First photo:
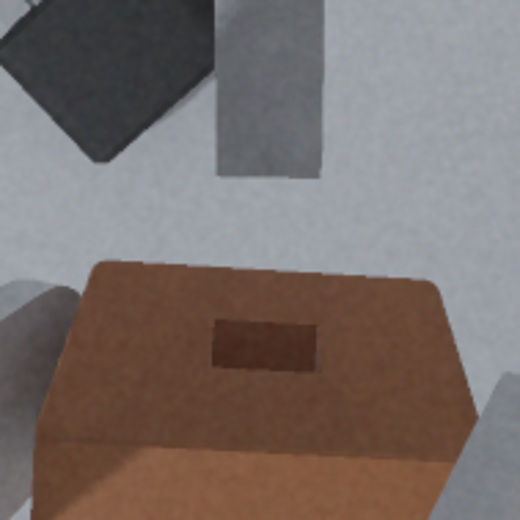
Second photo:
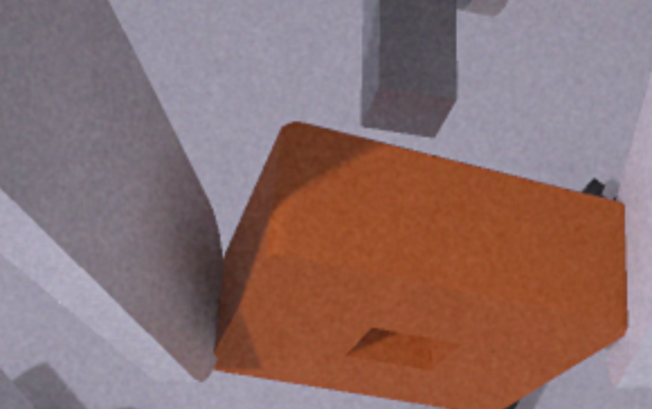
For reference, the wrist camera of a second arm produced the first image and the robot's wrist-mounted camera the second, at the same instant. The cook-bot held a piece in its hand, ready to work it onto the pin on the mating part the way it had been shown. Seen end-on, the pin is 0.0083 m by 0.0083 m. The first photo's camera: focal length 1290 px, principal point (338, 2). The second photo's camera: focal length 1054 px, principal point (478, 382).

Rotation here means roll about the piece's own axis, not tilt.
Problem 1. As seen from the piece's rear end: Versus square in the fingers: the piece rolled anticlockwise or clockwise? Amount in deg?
22° clockwise

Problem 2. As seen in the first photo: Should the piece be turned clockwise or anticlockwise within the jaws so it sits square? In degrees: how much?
22° clockwise

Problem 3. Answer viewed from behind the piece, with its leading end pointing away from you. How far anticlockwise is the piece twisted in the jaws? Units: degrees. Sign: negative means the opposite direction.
-22
